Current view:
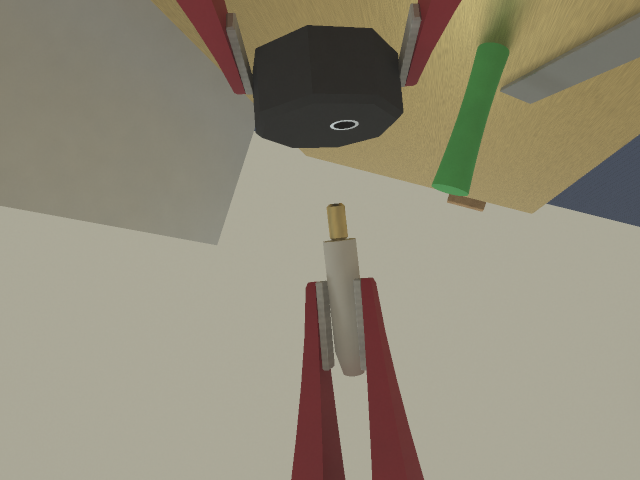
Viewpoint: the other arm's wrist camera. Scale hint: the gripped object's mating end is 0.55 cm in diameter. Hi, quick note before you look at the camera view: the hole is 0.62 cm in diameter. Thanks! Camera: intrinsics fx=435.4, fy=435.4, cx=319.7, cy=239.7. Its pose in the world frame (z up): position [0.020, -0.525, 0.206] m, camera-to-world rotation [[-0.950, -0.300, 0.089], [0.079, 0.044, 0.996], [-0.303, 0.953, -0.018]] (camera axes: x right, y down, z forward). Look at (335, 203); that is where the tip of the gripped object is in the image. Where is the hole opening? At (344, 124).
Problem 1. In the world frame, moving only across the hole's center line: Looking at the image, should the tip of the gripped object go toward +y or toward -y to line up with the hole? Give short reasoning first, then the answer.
Move to the right ≈ 4.5 mm, along [-0.93, 0.02, -0.38]
Move away from the viewer ≈ -9.1 mm, along [0.01, 1.00, 0.03]
y: 4.5 × 0.02 + -9.1 × 1.0 = -9.0 mm
Answer: -y
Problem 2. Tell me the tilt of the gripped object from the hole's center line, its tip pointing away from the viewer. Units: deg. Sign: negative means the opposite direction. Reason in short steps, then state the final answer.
If it were straight, the gripped object would be seen about 81° from end-on
It's seen about 89° from end-on
Its rear end leans 89 - 81 = 8° away from the viewer, so its tip points toward the viewer
Answer: -8
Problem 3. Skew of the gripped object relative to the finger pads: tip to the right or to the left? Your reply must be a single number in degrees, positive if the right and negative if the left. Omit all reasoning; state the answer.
+1
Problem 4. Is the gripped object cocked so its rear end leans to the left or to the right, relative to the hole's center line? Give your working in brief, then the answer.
Tip at (335, 203)
50 mm back along its center line: (353, 366)
If it were straight, that would be at (348, 373)
The difference has a component of 4.5 px to the right
At about 3.35 px/mm, that's 4.5 / 3.35 = 1.3 mm
Its rear end leans asin(1.3 / 50) = 1° that way, so its tip points to the left
Answer: Right
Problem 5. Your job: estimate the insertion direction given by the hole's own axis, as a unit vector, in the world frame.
[0.38, 0.03, -0.93]
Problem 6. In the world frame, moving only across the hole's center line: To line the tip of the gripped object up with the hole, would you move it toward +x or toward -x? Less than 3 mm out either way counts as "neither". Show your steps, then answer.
Move to the right ≈ 4.5 mm, along [-0.93, 0.02, -0.38]
Move away from the viewer ≈ -9.1 mm, along [0.01, 1.00, 0.03]
x: 4.5 × -0.93 + -9.1 × 0.01 = -4.3 mm
Answer: -x
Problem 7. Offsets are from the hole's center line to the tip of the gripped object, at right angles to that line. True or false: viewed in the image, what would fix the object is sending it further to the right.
True
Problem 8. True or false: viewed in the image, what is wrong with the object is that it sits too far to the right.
False
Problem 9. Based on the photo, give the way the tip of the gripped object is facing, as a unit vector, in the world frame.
[0.40, -0.11, -0.91]
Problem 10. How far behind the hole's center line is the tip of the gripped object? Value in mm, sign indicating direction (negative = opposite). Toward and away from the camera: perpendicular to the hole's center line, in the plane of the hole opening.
+9.1
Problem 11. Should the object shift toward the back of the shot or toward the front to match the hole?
Toward the front
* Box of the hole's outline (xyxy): [333, 121, 355, 128]
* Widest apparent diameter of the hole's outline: 22 px
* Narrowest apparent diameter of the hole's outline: 7 px
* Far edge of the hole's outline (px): (344, 128)
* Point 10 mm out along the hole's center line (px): (347, 159)
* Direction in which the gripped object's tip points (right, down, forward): [-0.11, -0.99, -0.06]
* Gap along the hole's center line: 20.7 mm
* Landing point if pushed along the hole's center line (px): (329, 136)
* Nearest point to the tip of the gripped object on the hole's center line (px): (350, 197)
